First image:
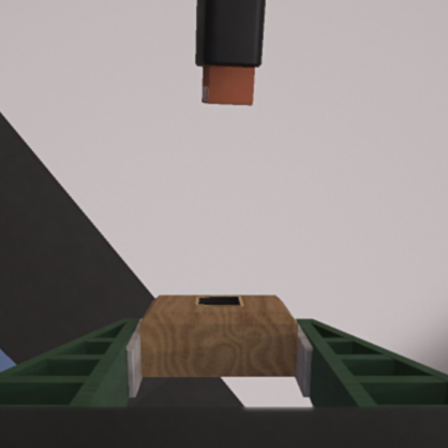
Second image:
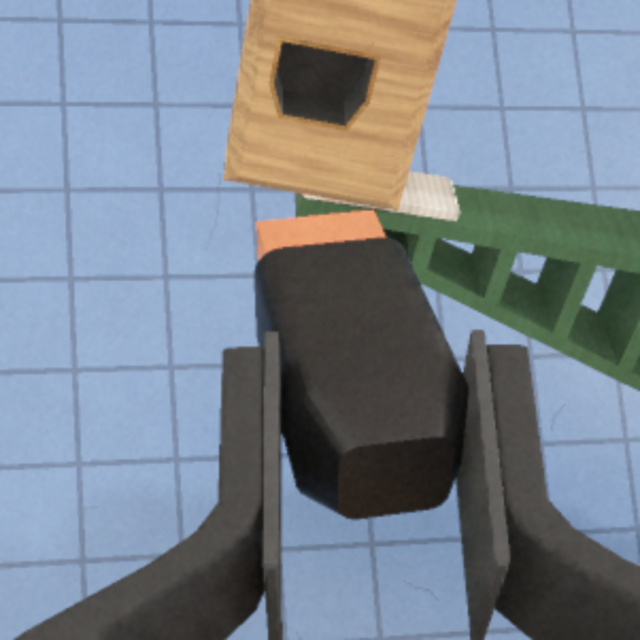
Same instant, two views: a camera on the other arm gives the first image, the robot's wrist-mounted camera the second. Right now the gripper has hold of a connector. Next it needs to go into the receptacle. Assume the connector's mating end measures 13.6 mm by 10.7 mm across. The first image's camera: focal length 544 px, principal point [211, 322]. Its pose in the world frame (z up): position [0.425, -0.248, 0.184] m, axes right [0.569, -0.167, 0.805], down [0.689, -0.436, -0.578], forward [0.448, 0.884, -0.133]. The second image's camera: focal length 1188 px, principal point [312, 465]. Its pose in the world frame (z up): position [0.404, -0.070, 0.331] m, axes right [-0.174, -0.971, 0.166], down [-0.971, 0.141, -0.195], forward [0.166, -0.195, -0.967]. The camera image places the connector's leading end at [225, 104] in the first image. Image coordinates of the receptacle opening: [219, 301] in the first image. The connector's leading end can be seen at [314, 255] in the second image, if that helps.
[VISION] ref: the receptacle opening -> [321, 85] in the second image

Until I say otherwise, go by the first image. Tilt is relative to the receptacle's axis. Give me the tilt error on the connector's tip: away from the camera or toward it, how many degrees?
Away from the camera, 10°
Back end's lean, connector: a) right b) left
a
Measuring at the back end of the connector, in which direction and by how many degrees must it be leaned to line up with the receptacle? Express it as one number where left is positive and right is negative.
+2°
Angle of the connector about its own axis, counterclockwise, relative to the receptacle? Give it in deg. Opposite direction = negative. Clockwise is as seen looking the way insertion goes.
+12
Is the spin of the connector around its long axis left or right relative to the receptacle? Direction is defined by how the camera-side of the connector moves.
Right
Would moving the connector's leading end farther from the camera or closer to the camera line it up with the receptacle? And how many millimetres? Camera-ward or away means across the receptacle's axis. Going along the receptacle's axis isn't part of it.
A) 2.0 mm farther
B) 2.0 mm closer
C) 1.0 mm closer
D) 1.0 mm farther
B
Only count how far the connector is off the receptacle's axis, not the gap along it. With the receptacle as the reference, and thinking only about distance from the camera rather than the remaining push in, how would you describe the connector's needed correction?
Closer to the camera
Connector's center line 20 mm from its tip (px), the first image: [229, 15]
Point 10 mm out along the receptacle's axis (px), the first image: [219, 264]
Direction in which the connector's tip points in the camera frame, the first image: [-0.04, 0.92, 0.39]
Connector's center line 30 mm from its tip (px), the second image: [372, 413]
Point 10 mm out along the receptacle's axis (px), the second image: [322, 115]
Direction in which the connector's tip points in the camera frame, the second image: [-0.19, -0.65, 0.73]
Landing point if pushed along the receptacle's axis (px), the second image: [310, 73]
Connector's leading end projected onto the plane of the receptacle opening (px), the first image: [224, 299]
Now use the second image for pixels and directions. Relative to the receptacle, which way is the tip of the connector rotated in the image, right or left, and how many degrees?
Left, 10 degrees
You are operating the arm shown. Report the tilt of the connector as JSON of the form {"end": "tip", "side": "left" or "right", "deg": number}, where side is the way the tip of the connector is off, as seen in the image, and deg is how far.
{"end": "tip", "side": "left", "deg": 10}
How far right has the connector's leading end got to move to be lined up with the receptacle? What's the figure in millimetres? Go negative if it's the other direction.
+1.6
